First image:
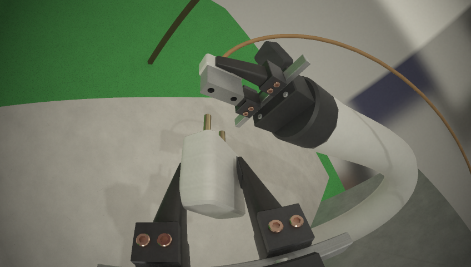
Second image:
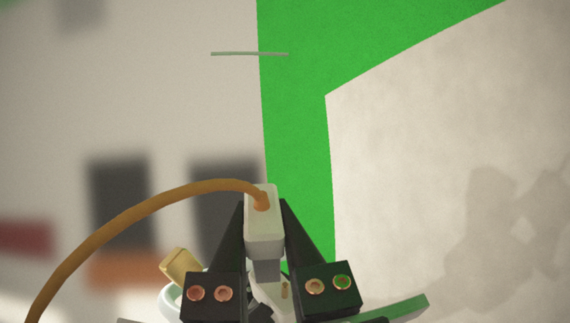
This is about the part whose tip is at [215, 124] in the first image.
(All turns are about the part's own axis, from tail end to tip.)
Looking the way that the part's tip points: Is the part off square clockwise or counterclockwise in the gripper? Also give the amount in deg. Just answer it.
counterclockwise, 27°
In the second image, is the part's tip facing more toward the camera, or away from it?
toward
